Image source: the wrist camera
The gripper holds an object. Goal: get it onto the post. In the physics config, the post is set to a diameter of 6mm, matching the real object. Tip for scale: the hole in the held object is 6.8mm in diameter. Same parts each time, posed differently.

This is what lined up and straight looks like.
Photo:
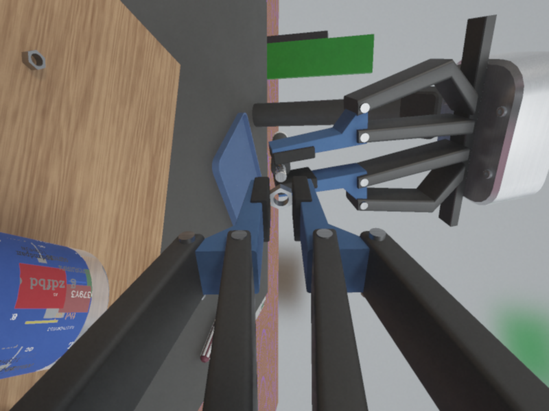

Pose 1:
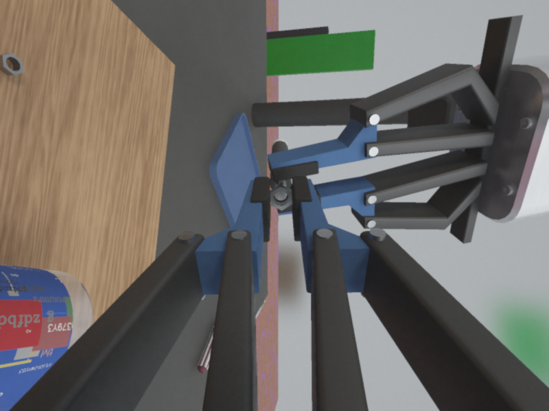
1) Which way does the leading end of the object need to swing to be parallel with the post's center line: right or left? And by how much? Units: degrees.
0°
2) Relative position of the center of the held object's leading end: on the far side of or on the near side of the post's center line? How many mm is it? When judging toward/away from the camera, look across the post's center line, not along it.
1.8 mm to the near side
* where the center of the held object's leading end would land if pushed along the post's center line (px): (281, 191)

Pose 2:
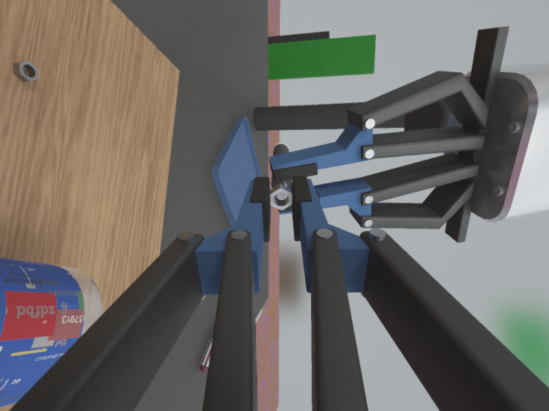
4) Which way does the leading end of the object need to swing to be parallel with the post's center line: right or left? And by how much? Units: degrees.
2° right
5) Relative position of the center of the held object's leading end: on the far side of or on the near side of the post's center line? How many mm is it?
5.5 mm to the near side
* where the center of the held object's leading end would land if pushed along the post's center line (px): (280, 185)

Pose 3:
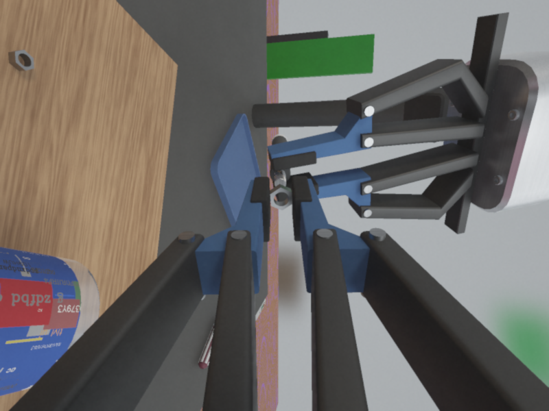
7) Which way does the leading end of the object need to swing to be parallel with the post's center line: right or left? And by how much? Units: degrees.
5° right
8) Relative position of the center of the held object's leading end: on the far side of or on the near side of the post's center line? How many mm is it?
0.2 mm to the far side
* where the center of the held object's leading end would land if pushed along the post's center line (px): (280, 184)

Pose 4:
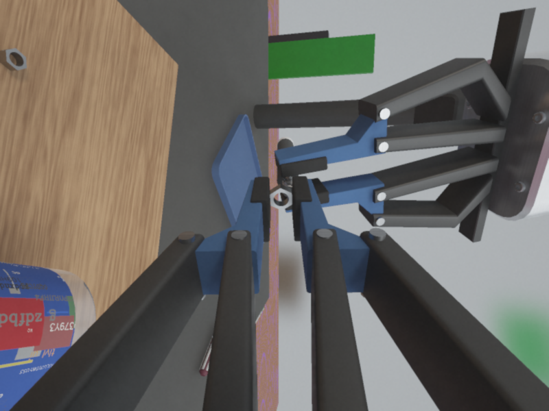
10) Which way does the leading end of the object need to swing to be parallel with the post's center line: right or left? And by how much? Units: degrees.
1° right
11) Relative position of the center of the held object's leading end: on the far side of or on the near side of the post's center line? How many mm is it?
0.5 mm to the far side
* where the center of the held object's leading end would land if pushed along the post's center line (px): (280, 192)

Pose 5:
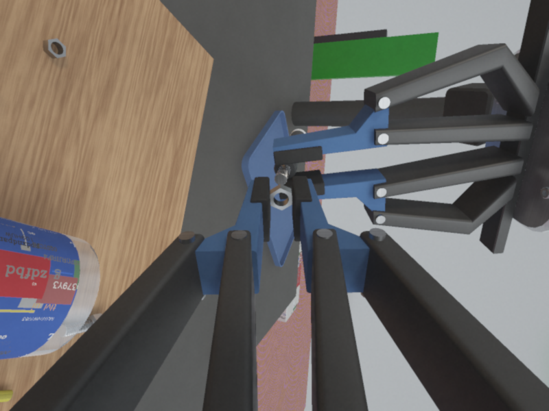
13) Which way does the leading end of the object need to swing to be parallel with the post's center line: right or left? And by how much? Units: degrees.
9° right
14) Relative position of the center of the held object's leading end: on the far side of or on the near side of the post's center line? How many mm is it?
5.5 mm to the far side
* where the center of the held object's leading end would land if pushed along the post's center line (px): (282, 191)

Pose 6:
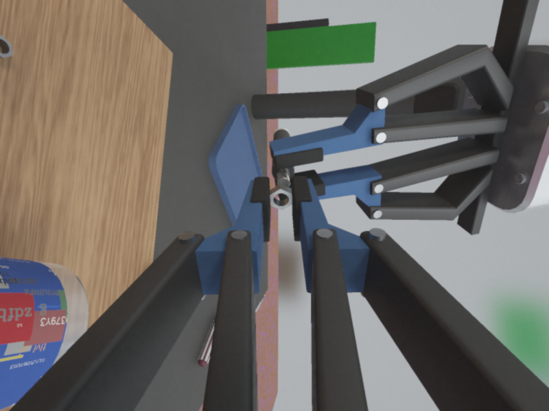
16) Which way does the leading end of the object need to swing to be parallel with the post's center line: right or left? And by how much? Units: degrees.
0°
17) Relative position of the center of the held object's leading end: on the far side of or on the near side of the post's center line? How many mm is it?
5.0 mm to the far side
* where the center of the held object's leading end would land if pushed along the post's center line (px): (281, 193)

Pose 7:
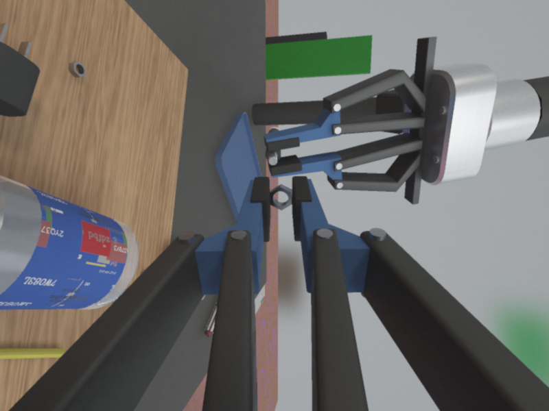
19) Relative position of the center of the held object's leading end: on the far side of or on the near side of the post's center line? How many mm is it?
7.0 mm to the near side
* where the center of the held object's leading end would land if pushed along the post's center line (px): (280, 151)
